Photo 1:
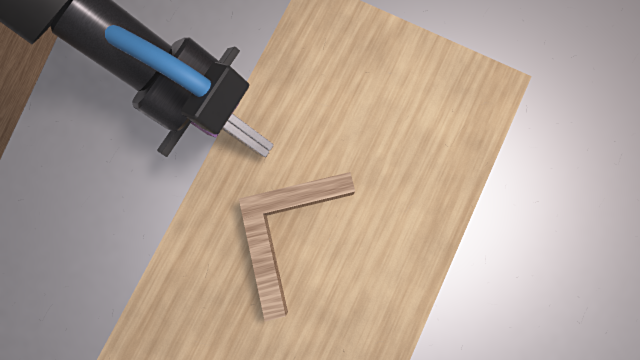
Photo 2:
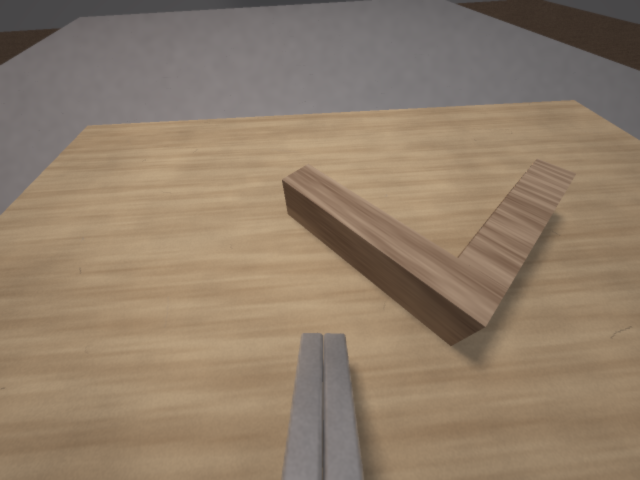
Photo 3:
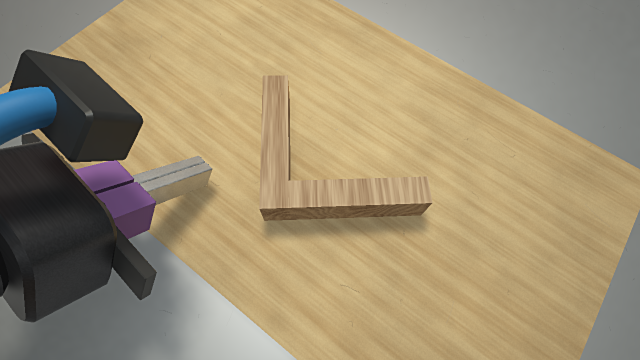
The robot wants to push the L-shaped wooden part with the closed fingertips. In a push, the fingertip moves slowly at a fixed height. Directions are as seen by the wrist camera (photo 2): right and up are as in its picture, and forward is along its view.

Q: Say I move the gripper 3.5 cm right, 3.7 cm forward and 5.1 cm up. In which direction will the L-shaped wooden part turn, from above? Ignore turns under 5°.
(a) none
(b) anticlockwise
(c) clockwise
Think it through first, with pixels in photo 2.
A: The push goes from [323, 349] to [391, 214].
In photo 2, it goes mostly up.
The center of mass is at [435, 235].
The push's line passes left of the center of mass.
Pushing up, left of the center of mass, turns it clockwise.
Answer: c

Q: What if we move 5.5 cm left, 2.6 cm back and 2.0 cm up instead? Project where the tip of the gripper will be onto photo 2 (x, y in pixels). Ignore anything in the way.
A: [95, 315]
